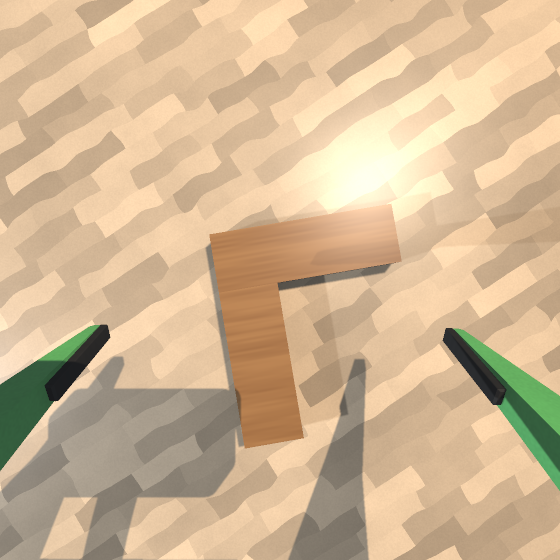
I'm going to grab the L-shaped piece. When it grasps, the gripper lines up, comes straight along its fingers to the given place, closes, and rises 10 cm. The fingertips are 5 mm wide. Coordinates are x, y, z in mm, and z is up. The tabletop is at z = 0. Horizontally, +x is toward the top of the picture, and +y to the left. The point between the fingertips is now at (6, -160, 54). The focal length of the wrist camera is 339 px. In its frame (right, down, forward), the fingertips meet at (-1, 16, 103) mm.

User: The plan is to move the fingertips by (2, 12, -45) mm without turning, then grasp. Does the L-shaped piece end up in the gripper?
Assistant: Yes.

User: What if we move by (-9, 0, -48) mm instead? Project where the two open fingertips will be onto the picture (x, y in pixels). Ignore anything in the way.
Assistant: (163, 337) and (391, 339)

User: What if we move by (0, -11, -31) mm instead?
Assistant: (175, 320) and (432, 323)

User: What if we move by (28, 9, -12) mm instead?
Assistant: (103, 243) and (399, 247)

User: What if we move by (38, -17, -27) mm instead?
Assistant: (190, 223) and (452, 226)

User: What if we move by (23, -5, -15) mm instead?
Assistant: (145, 259) and (434, 263)

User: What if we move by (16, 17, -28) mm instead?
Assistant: (101, 279) and (362, 281)
